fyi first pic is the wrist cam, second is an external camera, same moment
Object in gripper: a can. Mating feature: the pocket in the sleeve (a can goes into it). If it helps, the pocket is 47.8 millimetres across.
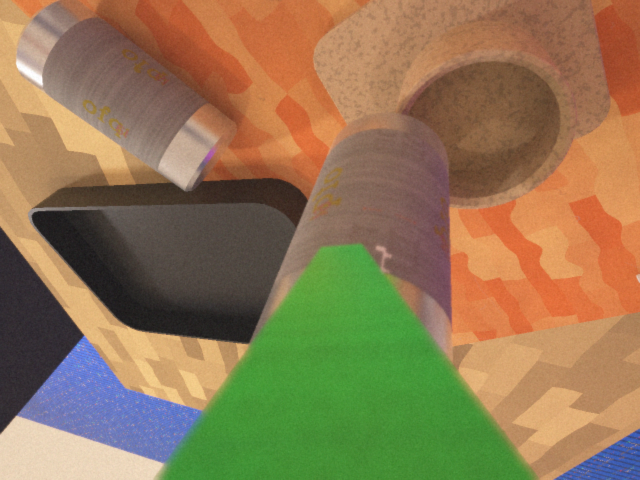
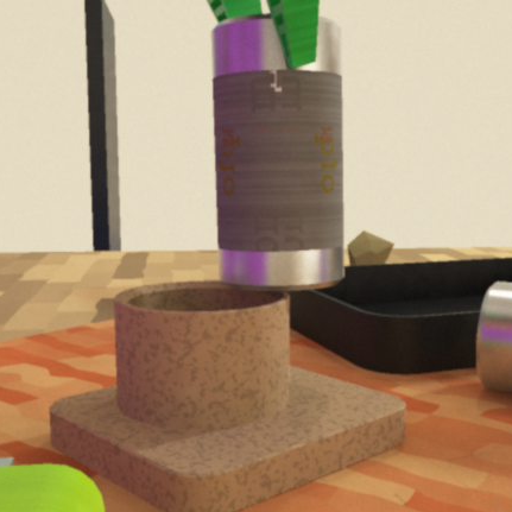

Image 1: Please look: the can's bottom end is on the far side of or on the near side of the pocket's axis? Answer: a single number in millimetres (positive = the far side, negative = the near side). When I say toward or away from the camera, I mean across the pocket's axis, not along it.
9.3
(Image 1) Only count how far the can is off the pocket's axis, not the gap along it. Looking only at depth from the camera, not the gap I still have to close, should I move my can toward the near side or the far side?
Toward the near side.
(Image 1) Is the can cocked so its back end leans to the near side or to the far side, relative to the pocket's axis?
far side
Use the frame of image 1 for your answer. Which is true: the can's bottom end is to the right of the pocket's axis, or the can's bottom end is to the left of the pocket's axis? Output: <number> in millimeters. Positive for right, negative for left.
-29.0
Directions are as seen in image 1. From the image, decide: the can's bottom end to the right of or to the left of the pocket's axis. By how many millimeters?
29.0 mm left
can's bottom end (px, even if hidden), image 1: (386, 166)
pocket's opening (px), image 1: (475, 141)
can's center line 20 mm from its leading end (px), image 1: (379, 200)
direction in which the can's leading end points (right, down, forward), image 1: [0.23, -0.69, 0.69]
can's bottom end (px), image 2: (281, 283)
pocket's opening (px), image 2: (202, 294)
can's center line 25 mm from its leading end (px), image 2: (280, 209)
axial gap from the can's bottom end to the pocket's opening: 1.1 mm
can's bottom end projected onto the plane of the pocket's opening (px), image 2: (281, 286)
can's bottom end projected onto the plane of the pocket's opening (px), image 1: (386, 164)
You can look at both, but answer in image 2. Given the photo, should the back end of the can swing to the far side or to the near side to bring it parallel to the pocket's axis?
near side
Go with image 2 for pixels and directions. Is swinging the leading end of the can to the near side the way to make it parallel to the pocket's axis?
no
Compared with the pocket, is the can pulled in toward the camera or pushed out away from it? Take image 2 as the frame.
Pushed out
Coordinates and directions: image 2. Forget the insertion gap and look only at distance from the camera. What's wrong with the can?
Too far from the camera.
